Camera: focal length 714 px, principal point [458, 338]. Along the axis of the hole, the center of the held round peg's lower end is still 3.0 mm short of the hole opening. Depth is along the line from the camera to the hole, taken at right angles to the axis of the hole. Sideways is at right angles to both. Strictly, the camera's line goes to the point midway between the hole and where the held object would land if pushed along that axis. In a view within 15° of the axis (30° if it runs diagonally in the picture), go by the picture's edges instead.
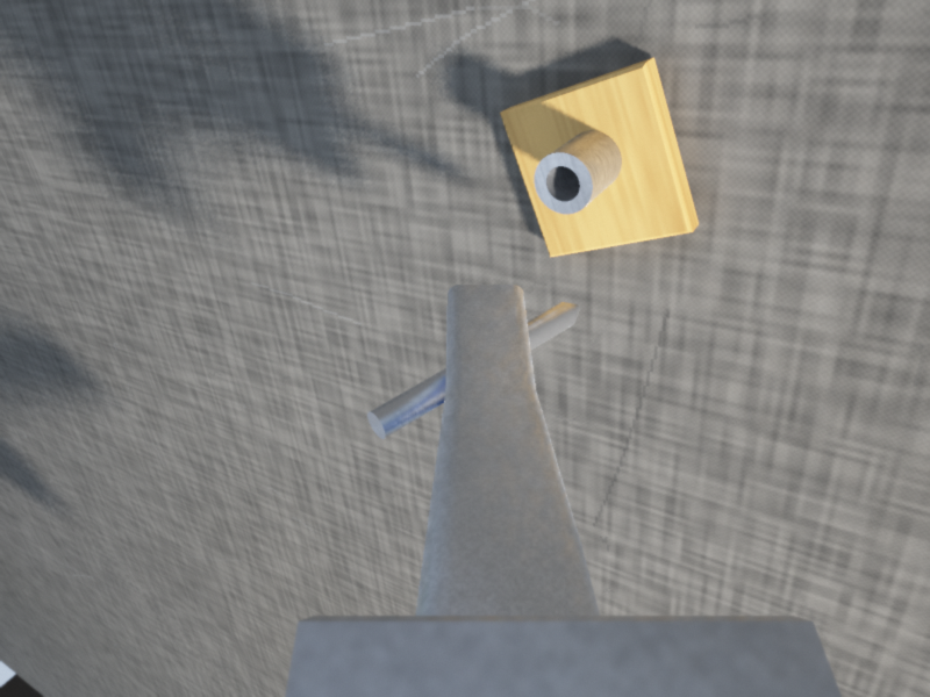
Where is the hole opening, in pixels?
[562, 184]
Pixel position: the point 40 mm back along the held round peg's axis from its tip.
[386, 419]
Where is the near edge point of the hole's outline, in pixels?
[574, 172]
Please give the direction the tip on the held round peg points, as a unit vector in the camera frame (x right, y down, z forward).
[0.77, -0.43, 0.47]
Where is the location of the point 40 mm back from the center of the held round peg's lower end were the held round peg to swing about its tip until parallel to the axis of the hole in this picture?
[453, 444]
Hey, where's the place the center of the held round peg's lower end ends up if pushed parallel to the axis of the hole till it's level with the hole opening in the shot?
[584, 299]
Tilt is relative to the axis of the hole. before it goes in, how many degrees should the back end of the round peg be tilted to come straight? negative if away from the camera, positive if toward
+15°
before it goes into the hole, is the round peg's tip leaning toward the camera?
yes
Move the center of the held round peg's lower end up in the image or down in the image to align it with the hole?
Up
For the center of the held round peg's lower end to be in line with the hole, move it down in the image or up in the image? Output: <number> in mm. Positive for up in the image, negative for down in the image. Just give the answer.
16.6
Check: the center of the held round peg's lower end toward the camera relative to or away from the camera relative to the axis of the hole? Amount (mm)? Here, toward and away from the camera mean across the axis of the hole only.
Away, 12.8 mm
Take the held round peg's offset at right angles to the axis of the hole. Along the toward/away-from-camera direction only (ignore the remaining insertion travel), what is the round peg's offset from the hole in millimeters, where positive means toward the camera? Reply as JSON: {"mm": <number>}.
{"mm": -12.8}
